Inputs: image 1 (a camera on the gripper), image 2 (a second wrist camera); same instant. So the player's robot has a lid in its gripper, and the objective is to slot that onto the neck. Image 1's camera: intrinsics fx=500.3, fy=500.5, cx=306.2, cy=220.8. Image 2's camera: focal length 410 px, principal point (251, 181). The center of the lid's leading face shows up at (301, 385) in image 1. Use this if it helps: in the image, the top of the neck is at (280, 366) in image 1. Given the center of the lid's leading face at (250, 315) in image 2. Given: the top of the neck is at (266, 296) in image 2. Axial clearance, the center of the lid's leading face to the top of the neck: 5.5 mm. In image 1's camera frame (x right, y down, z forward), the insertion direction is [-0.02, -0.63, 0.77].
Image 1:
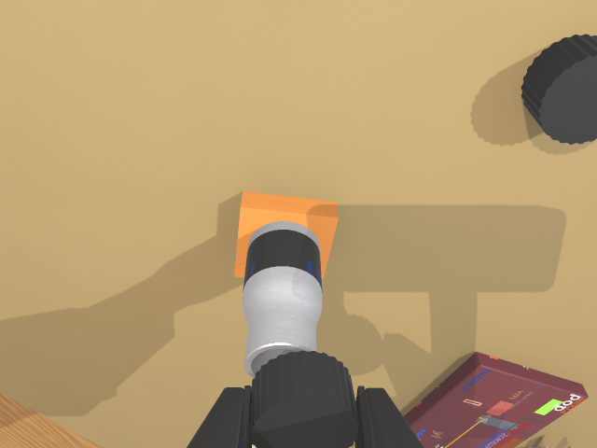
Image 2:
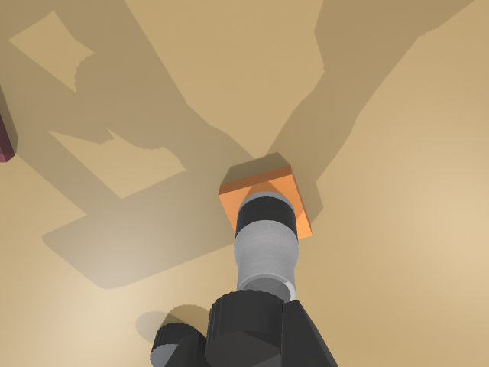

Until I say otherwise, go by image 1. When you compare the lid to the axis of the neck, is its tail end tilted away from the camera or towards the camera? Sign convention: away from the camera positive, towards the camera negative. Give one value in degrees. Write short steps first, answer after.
If it were straight, the lid would be seen about 58° from end-on
It's seen about 51° from end-on
Its tail end leans 58 - 51 = 7° towards the camera, so its leading end points away from the camera
Final answer: -7

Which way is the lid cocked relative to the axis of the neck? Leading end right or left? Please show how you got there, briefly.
Leading end at (301, 385)
10 mm back along its center line: (304, 421)
If it were straight, that would be at (302, 425)
The difference has a component of 2.4 px right
At about 4.44 px/mm, that's 2.4 / 4.44 = 0.5 mm
Its tail end leans asin(0.5 / 10) = 3° that way, so its leading end points left
Final answer: left

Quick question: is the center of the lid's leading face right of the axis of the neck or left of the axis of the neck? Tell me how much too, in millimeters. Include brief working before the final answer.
Leading end at (301, 385), neck at (280, 366)
Gap along the axis ≈ 5.5 mm
Pushed straight on, it lands at (301, 366)
Its miss has a component of 20.5 px right
Scale that way ≈ 4.0 px/mm
Offset = 20.5 / 4.0 = 5.1 mm
Final answer: right, 5.1 mm
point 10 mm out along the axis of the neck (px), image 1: (280, 403)
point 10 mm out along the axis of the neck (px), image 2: (265, 322)
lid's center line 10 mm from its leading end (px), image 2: (249, 347)
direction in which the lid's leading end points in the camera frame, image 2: [0.03, -0.60, 0.80]
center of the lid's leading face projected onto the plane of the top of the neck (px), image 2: (251, 301)
